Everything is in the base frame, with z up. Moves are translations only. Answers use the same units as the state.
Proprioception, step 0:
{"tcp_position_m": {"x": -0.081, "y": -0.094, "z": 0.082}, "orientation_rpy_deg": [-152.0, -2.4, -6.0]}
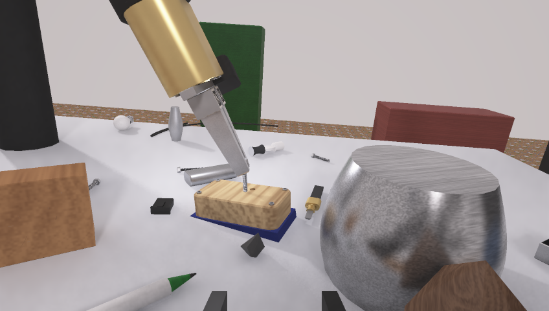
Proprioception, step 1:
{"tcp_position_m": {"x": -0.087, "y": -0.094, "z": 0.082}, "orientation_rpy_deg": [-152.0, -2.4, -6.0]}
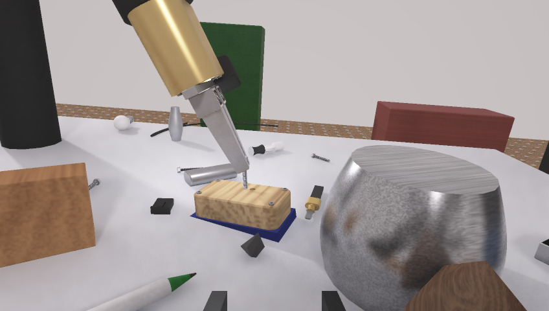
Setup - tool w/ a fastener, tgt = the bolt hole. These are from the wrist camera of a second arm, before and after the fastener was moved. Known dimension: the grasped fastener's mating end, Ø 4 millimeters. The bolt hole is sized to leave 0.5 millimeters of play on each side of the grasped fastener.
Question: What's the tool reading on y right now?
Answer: -0.094
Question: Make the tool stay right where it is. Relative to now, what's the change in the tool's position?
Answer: {"x": 0.000, "y": 0.000, "z": 0.000}
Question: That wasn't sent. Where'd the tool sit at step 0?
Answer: {"x": -0.081, "y": -0.094, "z": 0.082}
